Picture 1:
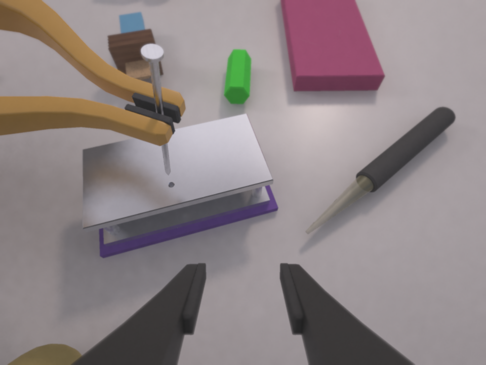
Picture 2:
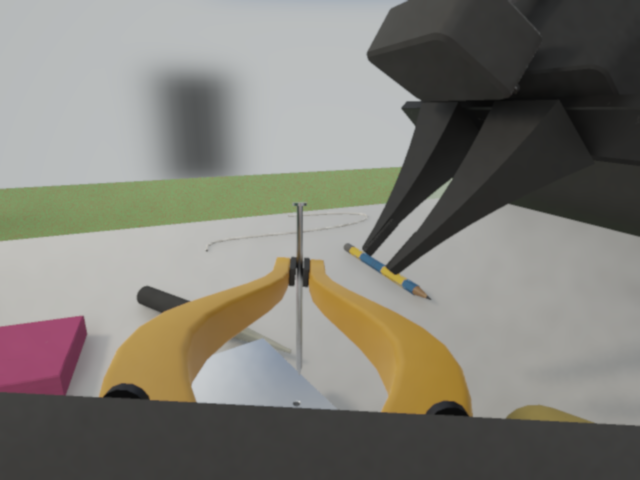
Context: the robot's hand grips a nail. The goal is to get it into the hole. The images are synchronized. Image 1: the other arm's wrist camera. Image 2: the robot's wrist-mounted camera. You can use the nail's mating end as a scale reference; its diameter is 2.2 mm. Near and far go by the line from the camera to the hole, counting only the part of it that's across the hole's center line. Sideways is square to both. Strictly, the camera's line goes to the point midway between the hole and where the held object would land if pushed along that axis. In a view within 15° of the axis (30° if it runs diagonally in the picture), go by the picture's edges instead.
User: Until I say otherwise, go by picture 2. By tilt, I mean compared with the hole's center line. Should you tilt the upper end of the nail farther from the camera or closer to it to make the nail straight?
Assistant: closer

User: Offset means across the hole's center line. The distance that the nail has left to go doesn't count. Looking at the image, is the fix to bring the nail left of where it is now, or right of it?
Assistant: The fix is to bring it left.
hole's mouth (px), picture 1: x=171, y=184
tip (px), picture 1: x=168, y=175
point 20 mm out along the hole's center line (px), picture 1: x=159, y=159
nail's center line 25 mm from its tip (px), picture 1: x=164, y=141
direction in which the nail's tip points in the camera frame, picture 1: [-0.17, 0.44, 0.88]
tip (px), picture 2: x=299, y=375
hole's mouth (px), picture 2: x=296, y=403
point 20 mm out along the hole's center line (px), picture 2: x=296, y=355
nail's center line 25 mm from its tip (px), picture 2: x=299, y=306
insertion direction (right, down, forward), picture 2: [-0.01, 0.95, 0.31]
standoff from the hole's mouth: 11 mm
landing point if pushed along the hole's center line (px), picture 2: x=299, y=400
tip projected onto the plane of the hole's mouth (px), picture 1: x=173, y=187

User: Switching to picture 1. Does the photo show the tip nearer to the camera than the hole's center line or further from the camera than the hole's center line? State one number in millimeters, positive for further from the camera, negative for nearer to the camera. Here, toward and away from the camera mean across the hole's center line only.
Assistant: -2

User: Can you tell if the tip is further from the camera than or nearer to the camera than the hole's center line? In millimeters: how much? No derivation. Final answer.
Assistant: nearer, 2 mm
